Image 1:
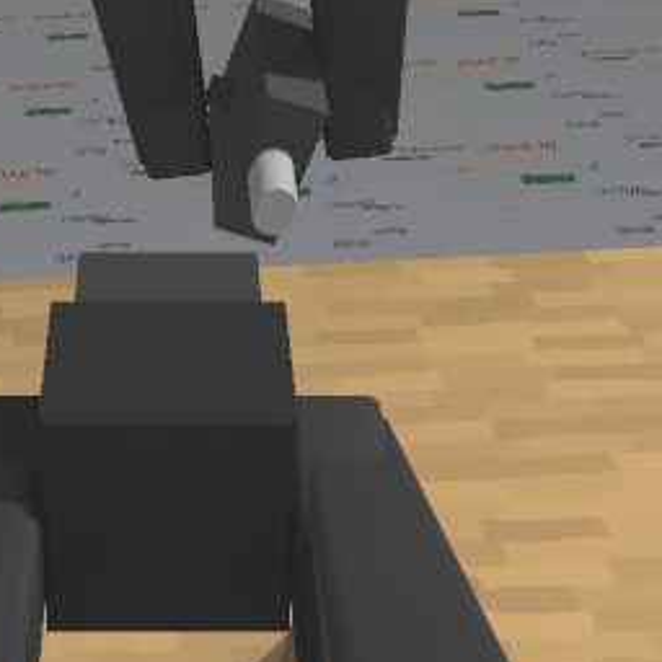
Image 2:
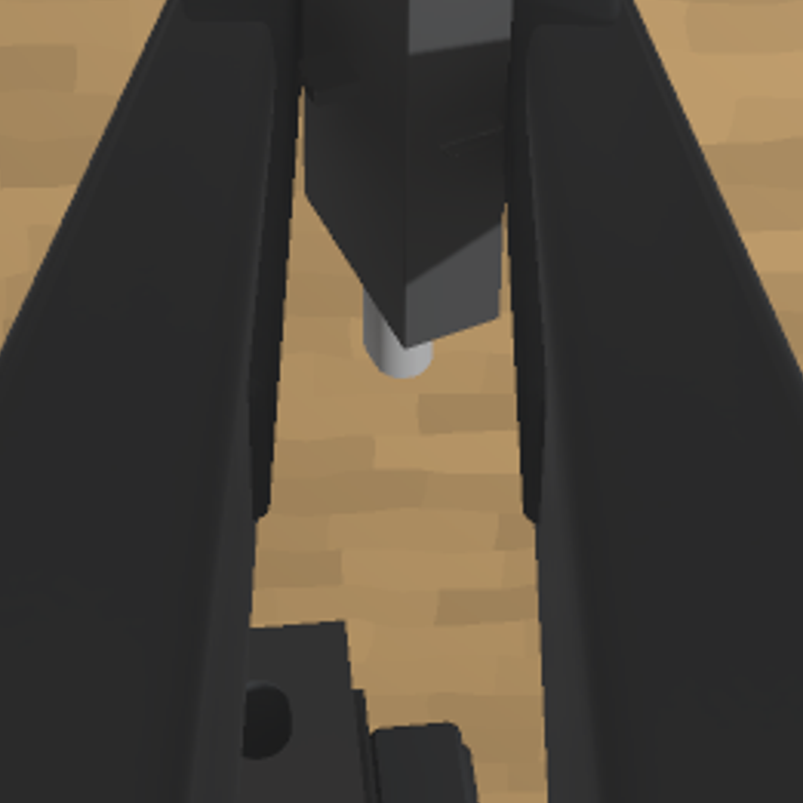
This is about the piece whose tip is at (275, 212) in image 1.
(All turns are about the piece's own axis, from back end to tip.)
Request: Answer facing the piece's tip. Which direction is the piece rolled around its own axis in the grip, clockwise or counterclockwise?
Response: clockwise
